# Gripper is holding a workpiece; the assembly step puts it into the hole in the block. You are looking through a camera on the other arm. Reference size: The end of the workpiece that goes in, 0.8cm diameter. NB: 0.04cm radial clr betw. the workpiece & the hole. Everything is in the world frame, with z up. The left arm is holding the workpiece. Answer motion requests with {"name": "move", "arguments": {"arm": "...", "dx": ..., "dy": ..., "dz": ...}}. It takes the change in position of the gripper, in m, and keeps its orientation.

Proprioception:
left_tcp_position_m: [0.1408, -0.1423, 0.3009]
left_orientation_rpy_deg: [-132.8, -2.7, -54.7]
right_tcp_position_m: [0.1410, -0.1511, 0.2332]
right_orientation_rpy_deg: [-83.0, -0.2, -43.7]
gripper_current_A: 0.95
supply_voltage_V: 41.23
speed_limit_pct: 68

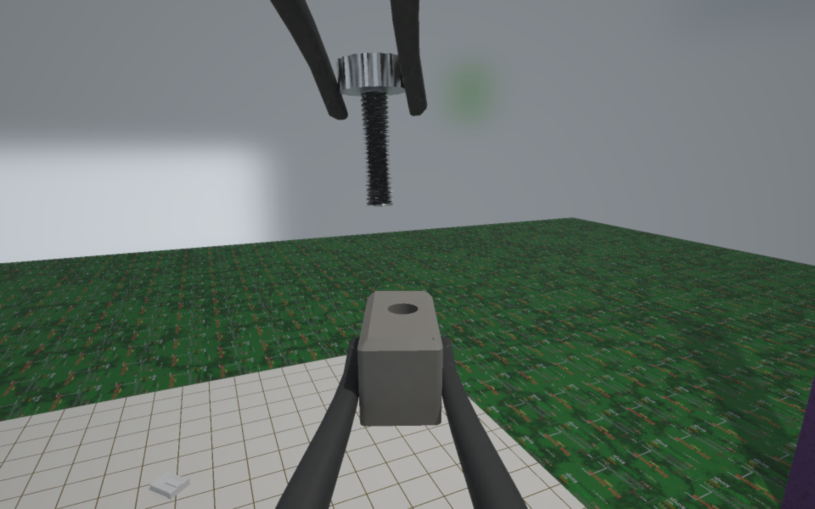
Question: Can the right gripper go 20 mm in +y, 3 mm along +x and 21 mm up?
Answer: {"name": "move", "arguments": {"arm": "right", "dx": 0.0030, "dy": 0.0200, "dz": 0.0210}}
